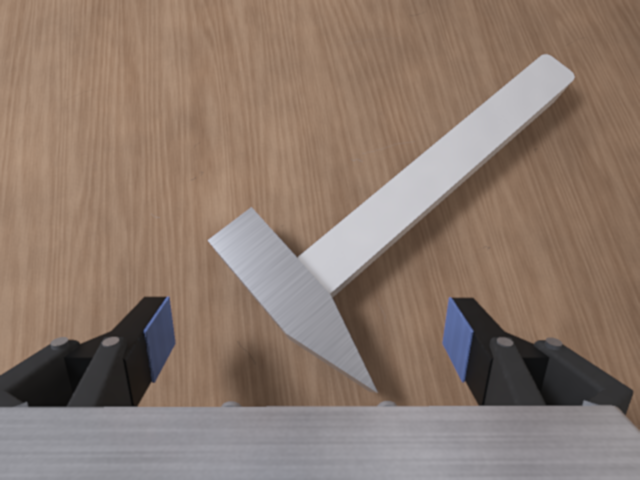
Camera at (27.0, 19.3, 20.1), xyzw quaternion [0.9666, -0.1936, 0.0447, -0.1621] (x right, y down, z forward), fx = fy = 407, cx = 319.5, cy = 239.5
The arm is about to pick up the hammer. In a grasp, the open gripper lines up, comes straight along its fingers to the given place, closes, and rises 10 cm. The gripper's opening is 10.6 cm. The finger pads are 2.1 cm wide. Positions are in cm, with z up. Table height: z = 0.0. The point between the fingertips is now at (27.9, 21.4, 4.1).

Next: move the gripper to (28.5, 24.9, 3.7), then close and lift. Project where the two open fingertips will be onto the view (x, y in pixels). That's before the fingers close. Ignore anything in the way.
(165, 240) and (414, 241)

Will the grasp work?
No
